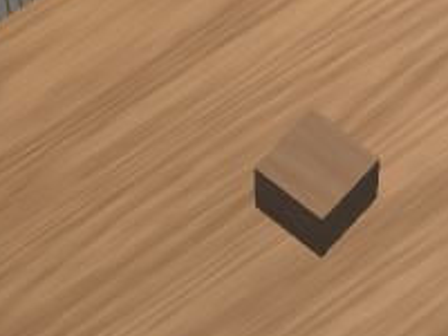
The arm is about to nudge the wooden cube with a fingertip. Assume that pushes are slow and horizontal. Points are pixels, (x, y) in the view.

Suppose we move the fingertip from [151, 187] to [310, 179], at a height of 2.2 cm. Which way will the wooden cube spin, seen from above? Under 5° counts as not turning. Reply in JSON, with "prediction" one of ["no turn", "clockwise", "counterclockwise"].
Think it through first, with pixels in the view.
In the view, it goes mostly right.
The center of mass is at [316, 182].
The push's line passes through the center of mass.
Pushing right, through the center of mass, slides it with almost no turn.
Answer: {"prediction": "no turn"}
